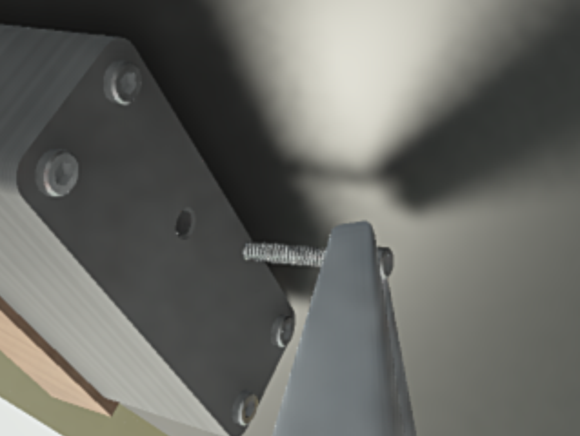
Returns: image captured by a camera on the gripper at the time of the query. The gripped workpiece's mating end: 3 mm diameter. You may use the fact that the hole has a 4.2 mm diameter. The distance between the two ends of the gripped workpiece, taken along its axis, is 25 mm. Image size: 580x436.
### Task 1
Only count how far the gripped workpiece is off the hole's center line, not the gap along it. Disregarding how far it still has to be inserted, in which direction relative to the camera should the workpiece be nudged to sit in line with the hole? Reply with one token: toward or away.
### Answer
toward

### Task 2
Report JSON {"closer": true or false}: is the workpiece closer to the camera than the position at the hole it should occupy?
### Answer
{"closer": false}

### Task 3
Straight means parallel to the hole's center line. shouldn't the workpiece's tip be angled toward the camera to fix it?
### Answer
yes

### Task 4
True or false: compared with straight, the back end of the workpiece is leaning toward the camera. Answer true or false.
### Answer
true

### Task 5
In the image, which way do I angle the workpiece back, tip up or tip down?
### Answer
Tip up

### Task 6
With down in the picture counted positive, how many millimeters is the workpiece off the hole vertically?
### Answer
2.1 mm
